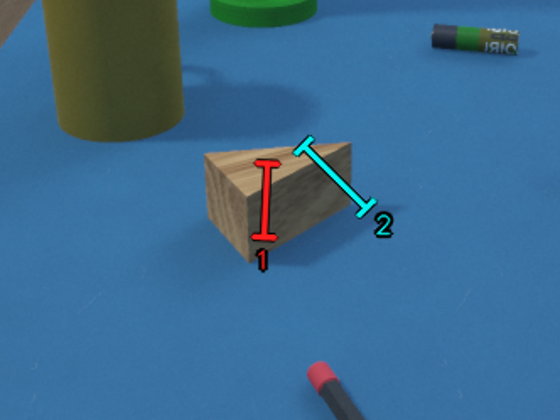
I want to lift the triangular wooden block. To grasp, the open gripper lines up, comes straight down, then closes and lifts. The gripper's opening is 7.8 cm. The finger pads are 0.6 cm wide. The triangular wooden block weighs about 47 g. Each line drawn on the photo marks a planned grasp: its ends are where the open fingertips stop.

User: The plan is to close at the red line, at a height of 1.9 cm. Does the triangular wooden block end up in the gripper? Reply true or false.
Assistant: true
